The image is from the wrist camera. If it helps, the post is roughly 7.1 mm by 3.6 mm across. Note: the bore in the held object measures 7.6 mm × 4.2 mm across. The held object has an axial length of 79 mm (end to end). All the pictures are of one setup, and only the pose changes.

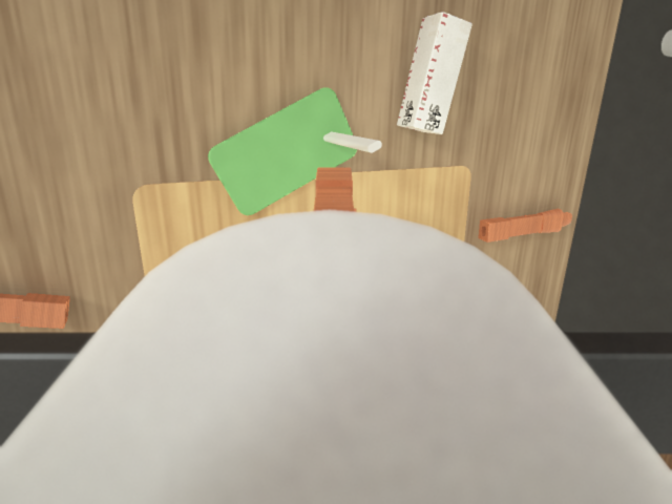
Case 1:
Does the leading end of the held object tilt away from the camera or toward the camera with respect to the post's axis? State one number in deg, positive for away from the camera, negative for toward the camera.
18
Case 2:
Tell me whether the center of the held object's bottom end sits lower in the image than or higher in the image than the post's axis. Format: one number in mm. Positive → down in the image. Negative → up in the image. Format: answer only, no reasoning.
18
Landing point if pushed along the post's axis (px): (326, 175)
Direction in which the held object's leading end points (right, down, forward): [0.00, -0.44, 0.90]

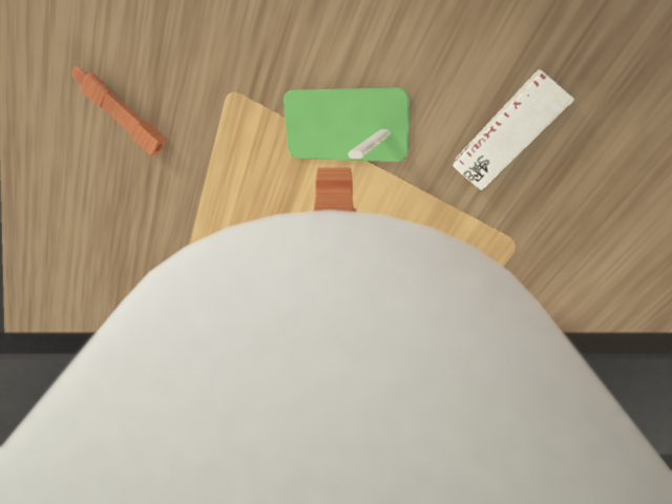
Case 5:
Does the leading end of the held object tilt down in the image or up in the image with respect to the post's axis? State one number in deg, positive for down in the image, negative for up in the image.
0
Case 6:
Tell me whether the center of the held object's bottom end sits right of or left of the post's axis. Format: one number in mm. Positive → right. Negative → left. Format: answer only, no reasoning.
1
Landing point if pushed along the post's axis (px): (356, 161)
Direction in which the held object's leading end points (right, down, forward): [0.00, -0.44, 0.90]

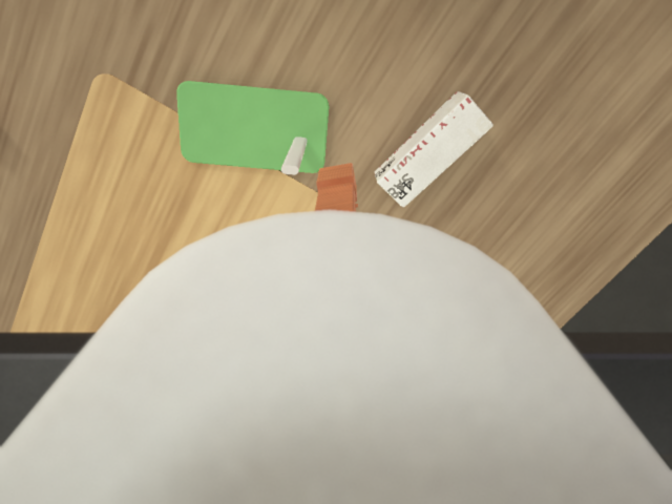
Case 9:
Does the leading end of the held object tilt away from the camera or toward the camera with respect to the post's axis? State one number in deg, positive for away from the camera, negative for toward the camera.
-1
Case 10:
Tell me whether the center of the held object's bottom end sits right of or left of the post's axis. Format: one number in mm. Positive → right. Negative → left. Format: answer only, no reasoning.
20
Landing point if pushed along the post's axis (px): (337, 176)
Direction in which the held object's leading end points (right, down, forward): [0.02, -0.45, 0.89]

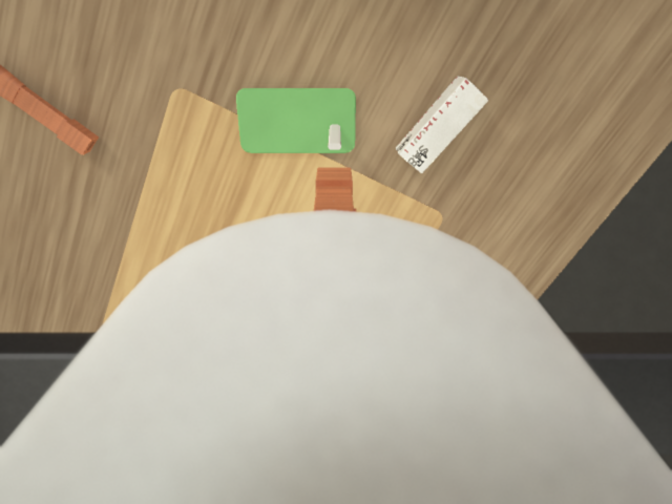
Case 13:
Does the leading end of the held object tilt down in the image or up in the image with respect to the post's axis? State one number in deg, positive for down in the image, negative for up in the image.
0
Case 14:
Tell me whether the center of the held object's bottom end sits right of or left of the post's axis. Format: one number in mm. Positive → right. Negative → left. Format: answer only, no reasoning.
0
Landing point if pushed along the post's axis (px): (334, 146)
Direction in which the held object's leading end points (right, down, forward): [0.00, -0.44, 0.90]

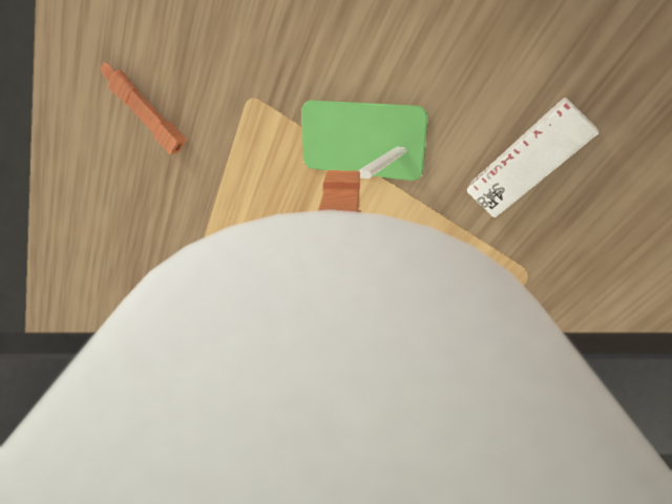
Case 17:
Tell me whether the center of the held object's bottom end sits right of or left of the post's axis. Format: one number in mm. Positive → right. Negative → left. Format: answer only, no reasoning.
0
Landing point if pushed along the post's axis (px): (364, 169)
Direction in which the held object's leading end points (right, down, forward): [0.06, -0.42, 0.91]

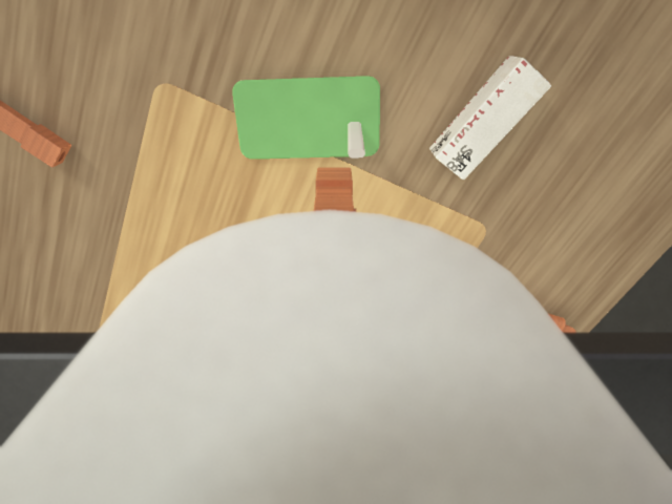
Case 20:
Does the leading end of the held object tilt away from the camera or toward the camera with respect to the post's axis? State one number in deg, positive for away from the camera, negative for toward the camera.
2
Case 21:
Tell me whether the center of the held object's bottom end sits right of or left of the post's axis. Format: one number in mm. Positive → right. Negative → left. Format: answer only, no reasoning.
-9
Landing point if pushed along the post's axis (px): (334, 173)
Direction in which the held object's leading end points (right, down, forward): [0.00, -0.44, 0.90]

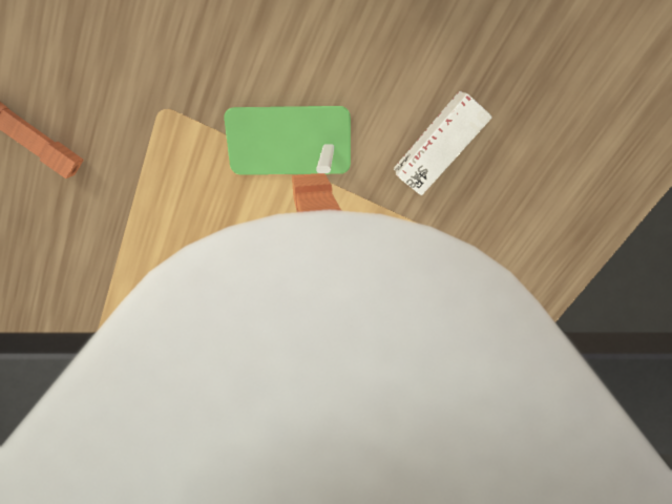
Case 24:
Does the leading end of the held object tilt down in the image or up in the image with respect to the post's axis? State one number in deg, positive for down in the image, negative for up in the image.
1
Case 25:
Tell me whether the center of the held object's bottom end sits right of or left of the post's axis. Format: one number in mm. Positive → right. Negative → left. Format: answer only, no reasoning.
-3
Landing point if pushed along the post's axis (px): (316, 163)
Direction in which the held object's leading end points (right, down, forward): [-0.16, -0.39, 0.91]
